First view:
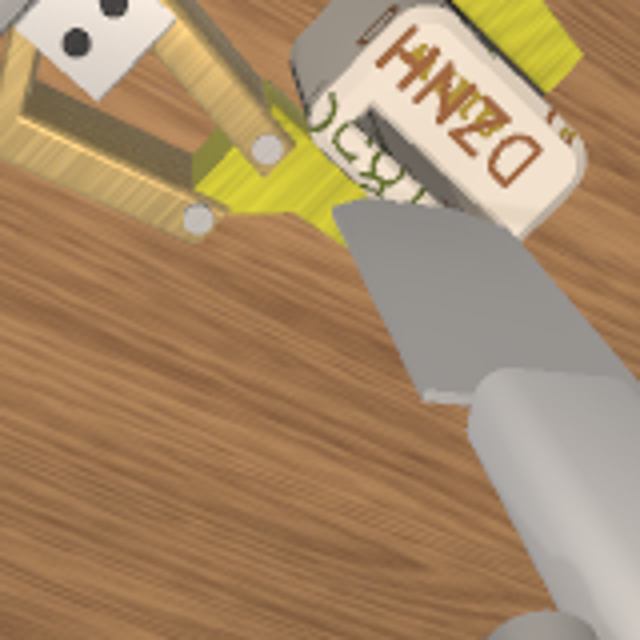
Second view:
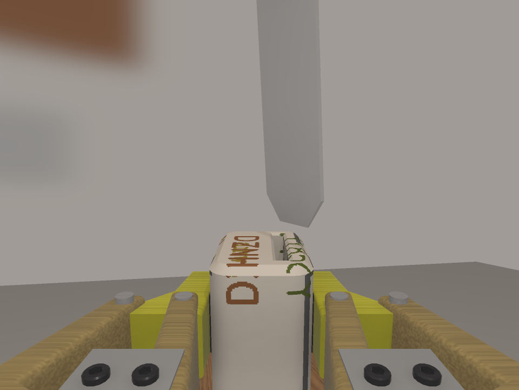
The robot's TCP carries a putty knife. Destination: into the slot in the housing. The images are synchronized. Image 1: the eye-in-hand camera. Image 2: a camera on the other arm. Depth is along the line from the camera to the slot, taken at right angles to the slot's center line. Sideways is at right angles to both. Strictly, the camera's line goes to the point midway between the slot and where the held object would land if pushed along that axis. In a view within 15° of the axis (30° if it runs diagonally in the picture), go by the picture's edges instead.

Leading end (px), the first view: (410, 204)
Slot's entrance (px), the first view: (430, 178)
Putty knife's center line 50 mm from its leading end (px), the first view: (500, 339)
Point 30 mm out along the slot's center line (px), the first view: (469, 252)
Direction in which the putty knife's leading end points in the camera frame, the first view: [-0.06, -0.18, 0.98]
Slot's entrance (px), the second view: (280, 244)
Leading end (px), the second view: (293, 223)
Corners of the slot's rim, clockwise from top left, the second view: (272, 233), (283, 233), (289, 259), (276, 259)
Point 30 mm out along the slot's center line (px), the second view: (281, 143)
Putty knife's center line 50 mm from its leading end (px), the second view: (286, 43)
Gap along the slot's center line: 7 mm
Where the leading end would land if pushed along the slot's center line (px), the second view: (293, 246)
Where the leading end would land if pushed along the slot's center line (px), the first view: (402, 189)
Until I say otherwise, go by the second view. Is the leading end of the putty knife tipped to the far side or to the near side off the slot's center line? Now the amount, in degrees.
0°
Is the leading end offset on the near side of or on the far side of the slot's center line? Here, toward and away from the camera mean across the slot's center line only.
Near side
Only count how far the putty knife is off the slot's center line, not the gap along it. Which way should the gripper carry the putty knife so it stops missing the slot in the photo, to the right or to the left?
It should carry it to the left.
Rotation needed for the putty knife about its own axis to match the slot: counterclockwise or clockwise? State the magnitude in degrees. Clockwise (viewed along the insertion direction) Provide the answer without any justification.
Clockwise, 34°
